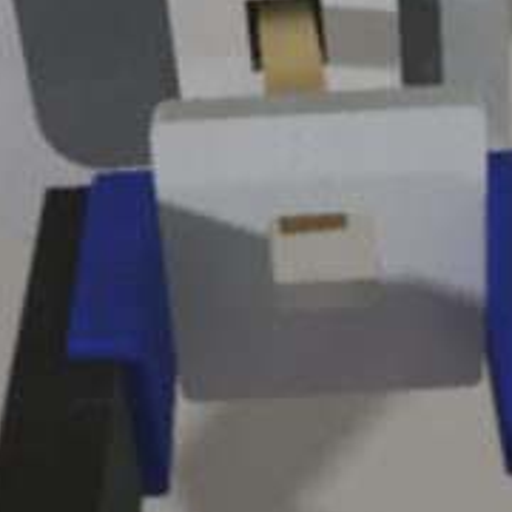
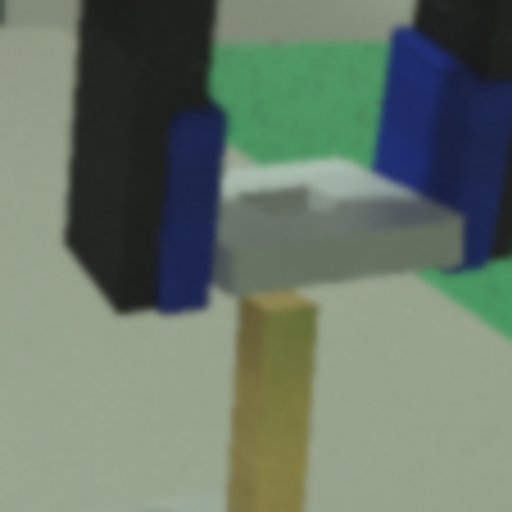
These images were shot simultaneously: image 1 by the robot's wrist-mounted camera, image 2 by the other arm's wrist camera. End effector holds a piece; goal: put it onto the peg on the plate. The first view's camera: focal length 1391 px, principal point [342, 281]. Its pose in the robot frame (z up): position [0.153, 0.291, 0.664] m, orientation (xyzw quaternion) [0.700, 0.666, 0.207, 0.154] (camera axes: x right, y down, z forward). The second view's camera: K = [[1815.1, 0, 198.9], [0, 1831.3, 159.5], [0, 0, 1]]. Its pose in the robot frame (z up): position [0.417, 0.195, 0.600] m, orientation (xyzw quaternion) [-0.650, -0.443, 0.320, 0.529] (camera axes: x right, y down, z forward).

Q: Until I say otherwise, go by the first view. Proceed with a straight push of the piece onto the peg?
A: Not yet. Swing the piece's tail end 3° right, pivoting on its leading end. Then push it straight on.
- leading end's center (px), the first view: [324, 235]
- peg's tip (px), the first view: [311, 201]
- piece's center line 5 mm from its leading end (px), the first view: [325, 258]
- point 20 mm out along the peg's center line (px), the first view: [324, 293]
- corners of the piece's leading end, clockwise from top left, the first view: [153, 99], [478, 82], [477, 356], [185, 373]
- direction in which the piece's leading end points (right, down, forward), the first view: [-0.04, -0.49, 0.87]
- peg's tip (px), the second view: [278, 299]
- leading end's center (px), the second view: [289, 244]
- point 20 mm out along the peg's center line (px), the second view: [288, 145]
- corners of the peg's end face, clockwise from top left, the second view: [238, 292], [289, 287], [318, 305], [266, 310]
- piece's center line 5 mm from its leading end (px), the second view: [290, 206]
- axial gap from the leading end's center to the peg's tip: 7.2 mm
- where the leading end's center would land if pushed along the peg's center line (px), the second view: [286, 299]
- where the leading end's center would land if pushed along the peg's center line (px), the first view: [319, 204]
